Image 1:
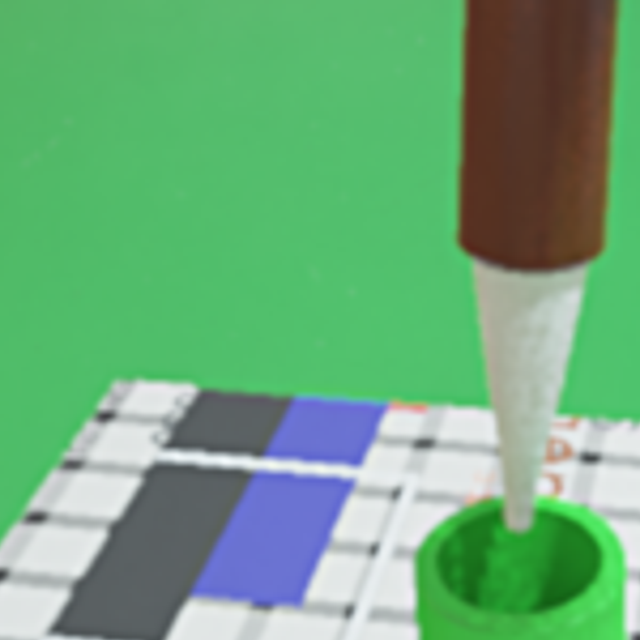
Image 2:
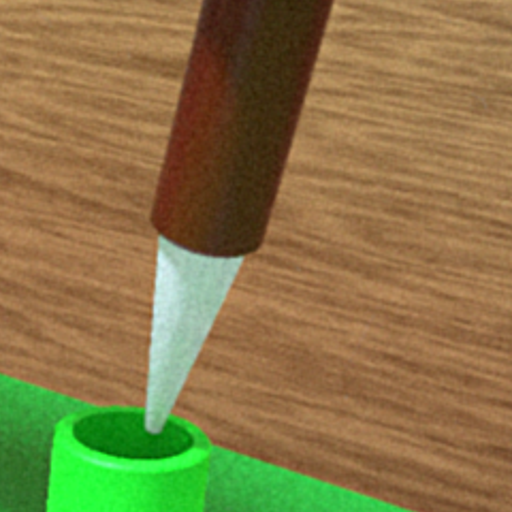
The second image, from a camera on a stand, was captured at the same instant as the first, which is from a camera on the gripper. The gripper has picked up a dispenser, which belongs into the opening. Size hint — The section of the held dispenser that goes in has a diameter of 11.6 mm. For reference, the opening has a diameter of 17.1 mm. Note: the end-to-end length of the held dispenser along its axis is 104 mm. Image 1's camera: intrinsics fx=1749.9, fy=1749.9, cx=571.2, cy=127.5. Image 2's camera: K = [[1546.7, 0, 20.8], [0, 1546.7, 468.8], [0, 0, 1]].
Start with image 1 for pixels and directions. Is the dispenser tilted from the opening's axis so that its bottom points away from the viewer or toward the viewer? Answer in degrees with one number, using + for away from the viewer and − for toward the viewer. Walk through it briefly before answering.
If it were straight, the dispenser would be seen about 52° from end-on
It's seen about 62° from end-on
Its back end leans 62 - 52 = 10° away from the viewer, so its bottom points toward the viewer
Answer: -10
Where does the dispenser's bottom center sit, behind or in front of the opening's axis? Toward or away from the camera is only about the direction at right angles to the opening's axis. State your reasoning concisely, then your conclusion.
Image 1: bottom at (518, 524), opening at (519, 558)
Image 2: bottom at (152, 428), opening at (132, 435)
Let g be the gap along the axis, d the offset away from image 1's camera, and s the offset to the right in image 1
s ≈ 0.0 mm
In image 1 it looks 3.3 mm out along the axis: 0.78 g + 0.63 d = 3.3
In image 2 it looks 1.2 mm out along the axis: 0.92 g - 0.17 d - 0.35 s = 1.2
Solving: g = 1.8 mm, d = 2.9 mm
Answer: behind
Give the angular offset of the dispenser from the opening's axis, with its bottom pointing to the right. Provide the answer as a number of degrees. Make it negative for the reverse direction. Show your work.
Bottom at (518, 524)
50 mm back along its center line: (539, 48)
If it were straight, that would be at (506, 78)
The difference has a component of 35.2 px to the right
At about 10.79 px/mm, that's 35.2 / 10.79 = 3.3 mm
Its back end leans asin(3.3 / 50) = 4° that way, so its bottom points to the left
Answer: -4
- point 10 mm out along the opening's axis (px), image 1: (517, 477)
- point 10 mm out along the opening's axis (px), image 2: (139, 368)
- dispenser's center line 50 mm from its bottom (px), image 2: (246, 81)
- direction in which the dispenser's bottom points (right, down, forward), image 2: [-0.18, 0.82, 0.54]
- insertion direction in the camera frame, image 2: [-0.07, 0.90, 0.42]
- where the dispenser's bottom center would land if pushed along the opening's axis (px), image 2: (151, 440)
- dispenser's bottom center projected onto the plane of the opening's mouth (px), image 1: (519, 539)
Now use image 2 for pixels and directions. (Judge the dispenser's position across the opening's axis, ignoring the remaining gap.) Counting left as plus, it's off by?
-2.7 mm
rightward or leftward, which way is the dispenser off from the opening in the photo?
rightward
